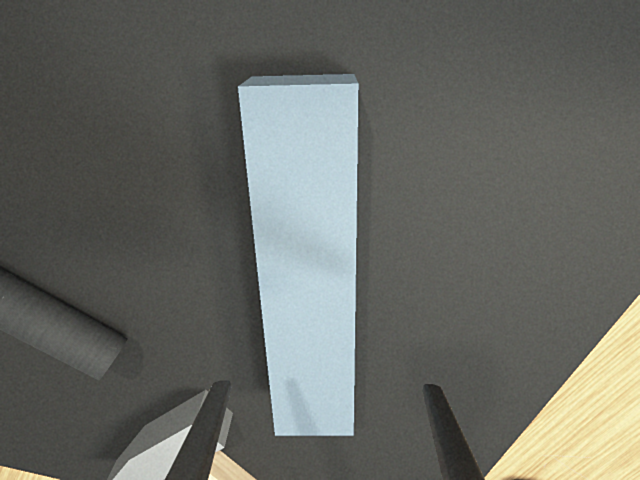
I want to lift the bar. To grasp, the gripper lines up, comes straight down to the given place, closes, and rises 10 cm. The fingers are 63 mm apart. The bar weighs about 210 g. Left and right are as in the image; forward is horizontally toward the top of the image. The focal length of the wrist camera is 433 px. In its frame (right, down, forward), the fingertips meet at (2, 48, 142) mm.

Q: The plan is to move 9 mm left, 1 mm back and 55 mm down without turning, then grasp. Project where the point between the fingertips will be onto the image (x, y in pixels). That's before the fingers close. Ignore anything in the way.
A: (306, 293)

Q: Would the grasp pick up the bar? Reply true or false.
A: false

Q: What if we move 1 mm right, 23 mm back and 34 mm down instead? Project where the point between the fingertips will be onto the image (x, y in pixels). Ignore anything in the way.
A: (329, 366)

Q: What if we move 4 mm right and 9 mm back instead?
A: (339, 406)
